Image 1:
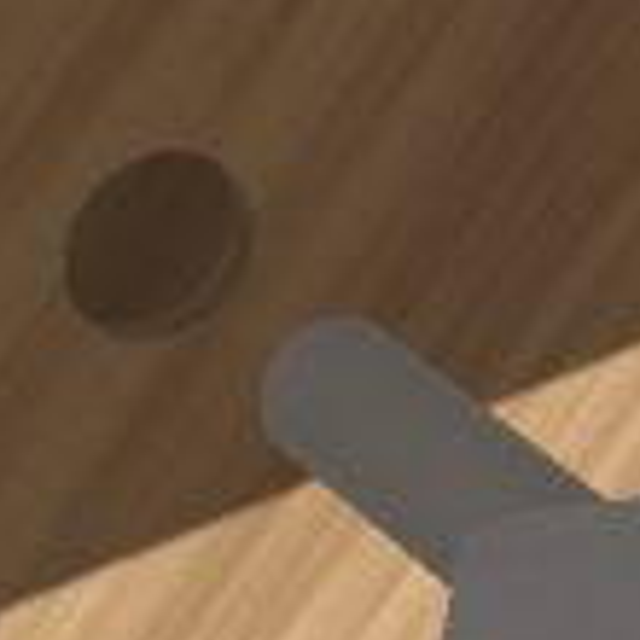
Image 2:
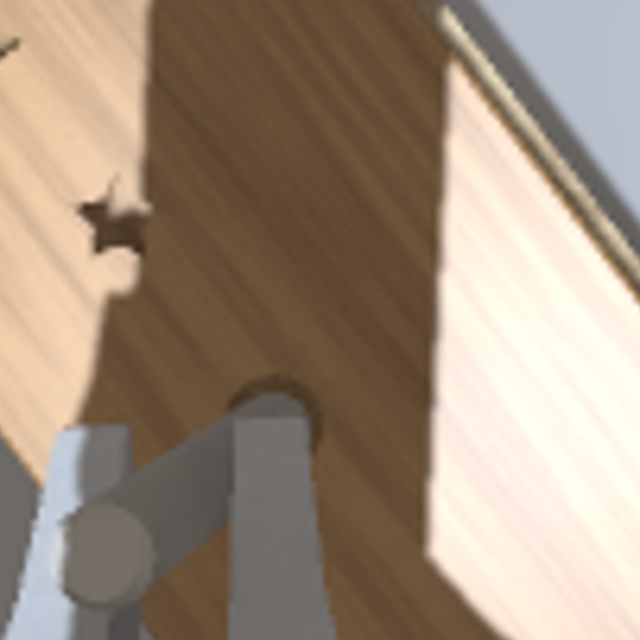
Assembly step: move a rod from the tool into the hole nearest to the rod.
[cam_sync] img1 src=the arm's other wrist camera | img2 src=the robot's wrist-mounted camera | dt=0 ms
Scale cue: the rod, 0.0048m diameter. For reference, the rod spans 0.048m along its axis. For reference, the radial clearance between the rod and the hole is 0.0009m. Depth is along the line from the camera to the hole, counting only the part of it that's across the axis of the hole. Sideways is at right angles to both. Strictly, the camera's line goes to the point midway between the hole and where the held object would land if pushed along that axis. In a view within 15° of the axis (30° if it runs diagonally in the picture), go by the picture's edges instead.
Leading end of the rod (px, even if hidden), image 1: (324, 383)
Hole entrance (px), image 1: (159, 246)
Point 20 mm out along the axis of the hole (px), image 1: (435, 502)
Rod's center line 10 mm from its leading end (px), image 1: (464, 493)
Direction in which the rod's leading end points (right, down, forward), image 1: [-0.52, -0.25, 0.81]
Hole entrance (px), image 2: (273, 425)
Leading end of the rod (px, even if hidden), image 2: (275, 430)
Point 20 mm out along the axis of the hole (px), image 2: (246, 465)
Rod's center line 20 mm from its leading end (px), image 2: (216, 473)
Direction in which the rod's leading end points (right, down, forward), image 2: [0.13, 0.01, 0.99]
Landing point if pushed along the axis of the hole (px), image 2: (287, 412)
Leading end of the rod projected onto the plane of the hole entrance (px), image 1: (190, 260)
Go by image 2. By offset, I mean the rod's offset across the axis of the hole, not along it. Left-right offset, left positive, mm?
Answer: -1 mm
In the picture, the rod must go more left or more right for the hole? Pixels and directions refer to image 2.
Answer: More left
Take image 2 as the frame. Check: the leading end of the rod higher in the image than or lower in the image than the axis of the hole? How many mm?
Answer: 1 mm higher
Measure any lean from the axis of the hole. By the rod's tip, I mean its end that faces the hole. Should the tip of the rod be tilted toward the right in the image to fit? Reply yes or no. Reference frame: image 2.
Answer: no
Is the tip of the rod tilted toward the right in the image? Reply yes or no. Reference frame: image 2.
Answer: yes
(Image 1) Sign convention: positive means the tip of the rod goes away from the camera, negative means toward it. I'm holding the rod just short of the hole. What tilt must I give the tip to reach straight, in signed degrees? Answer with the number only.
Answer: -4.3
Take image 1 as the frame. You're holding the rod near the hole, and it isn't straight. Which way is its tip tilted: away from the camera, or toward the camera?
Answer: away
